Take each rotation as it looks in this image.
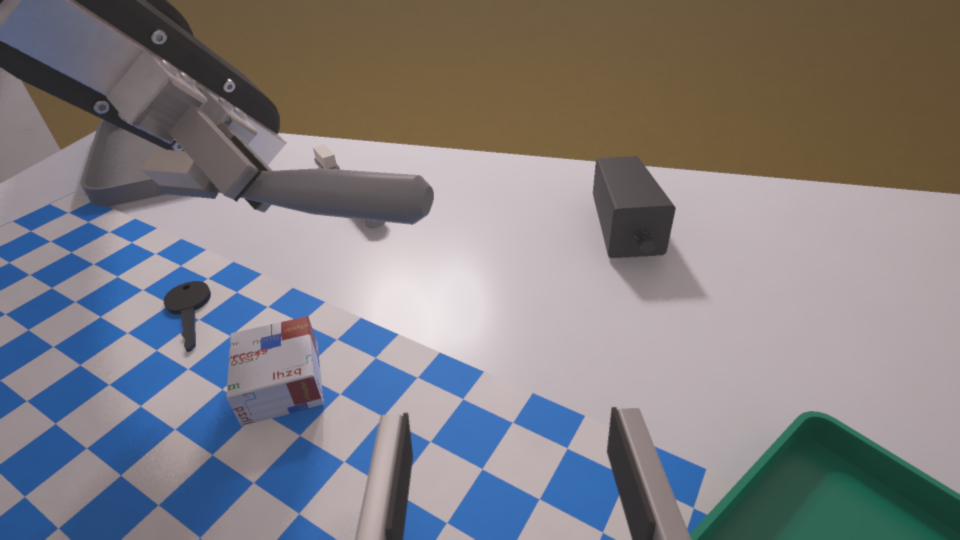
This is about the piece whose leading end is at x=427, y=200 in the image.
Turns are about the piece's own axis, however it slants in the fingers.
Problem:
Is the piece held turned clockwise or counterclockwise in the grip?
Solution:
clockwise
